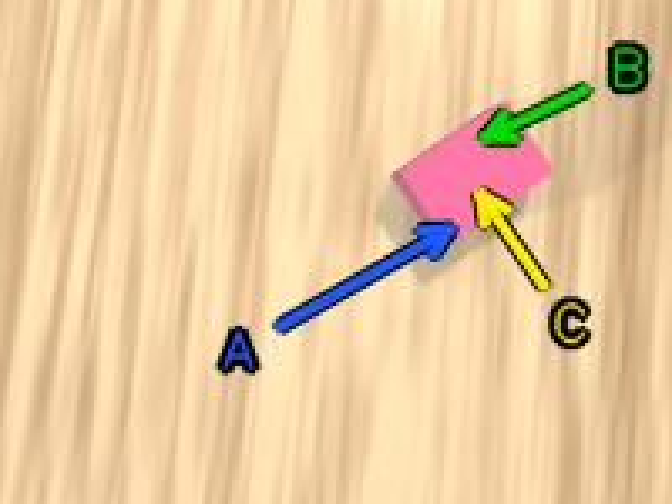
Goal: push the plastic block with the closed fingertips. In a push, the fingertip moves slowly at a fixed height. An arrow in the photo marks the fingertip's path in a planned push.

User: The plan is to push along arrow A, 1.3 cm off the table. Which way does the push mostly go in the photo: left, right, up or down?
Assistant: right

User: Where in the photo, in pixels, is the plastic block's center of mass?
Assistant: [469, 173]

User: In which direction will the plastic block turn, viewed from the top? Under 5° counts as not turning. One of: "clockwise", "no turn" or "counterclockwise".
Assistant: counterclockwise
